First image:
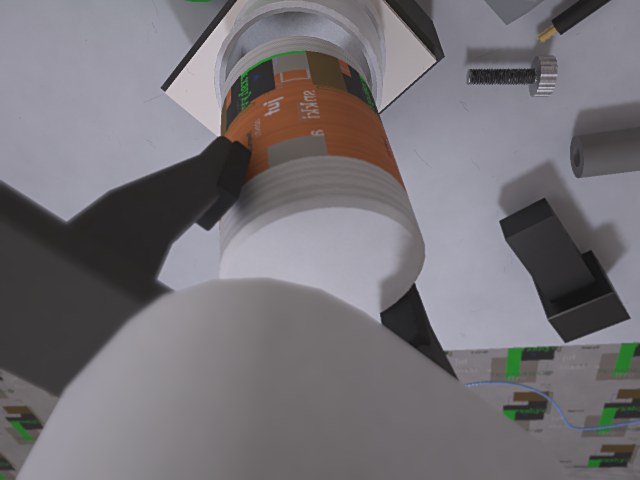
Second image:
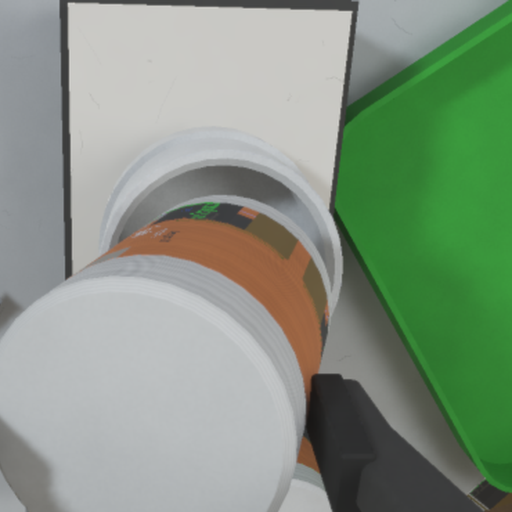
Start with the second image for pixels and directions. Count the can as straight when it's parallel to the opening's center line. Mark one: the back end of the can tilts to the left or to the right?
left
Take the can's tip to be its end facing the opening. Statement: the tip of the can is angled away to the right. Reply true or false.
true
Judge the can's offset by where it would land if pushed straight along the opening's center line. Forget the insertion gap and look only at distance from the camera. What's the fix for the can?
Move it toward the camera.
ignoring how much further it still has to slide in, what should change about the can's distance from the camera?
make it closer
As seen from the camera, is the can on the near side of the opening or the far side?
far
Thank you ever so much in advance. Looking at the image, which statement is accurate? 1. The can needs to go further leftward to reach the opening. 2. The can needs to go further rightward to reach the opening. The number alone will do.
2
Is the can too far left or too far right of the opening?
left
